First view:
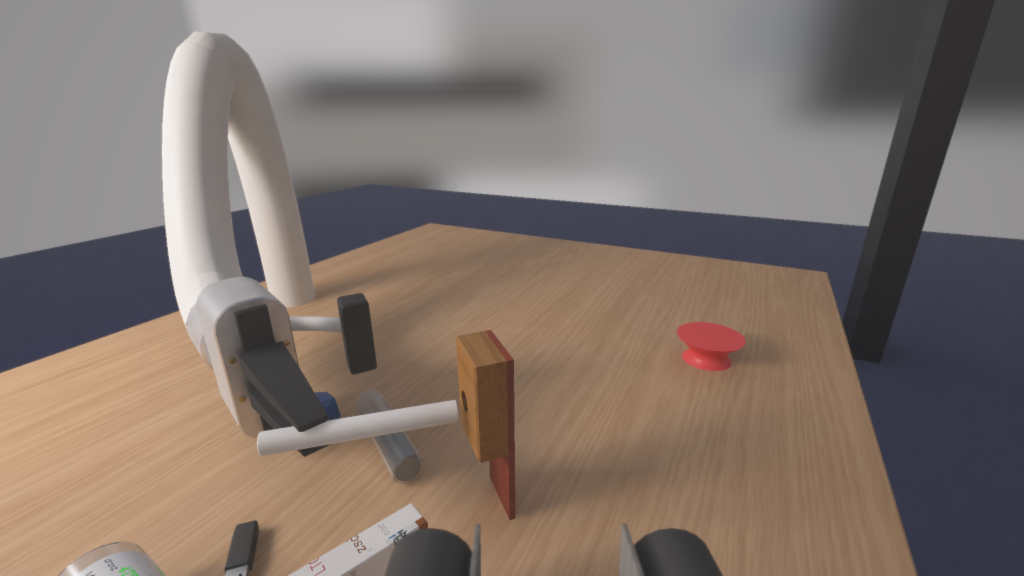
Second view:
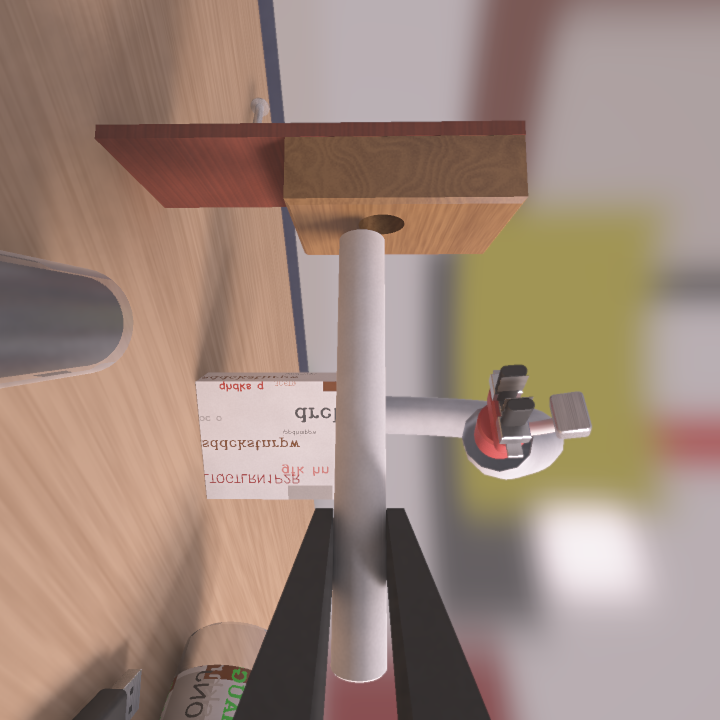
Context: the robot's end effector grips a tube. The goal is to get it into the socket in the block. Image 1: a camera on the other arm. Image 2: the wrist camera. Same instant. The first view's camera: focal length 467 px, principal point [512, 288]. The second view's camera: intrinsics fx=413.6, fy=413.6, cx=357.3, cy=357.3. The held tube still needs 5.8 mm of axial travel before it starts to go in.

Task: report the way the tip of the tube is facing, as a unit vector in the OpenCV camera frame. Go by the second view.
[0.01, -0.97, 0.22]

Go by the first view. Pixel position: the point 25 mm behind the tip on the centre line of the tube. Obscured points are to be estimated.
[419, 417]

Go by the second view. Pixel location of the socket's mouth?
[381, 224]

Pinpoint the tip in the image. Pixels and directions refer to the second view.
[361, 241]

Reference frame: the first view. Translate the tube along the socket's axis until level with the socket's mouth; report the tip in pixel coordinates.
[464, 408]

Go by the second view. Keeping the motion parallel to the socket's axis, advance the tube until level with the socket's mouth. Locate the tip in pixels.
[361, 224]

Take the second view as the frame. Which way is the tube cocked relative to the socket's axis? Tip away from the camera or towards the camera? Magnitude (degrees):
6.4° away

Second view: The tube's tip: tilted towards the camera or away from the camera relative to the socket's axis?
Away

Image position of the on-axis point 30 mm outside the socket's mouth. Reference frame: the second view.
[382, 314]

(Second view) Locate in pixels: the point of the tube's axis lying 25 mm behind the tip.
[361, 314]

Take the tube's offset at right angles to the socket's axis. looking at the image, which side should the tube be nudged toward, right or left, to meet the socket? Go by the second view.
right

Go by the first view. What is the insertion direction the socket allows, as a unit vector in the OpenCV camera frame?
[0.93, -0.14, 0.33]

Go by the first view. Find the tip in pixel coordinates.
[456, 410]

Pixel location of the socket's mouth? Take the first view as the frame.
[464, 401]
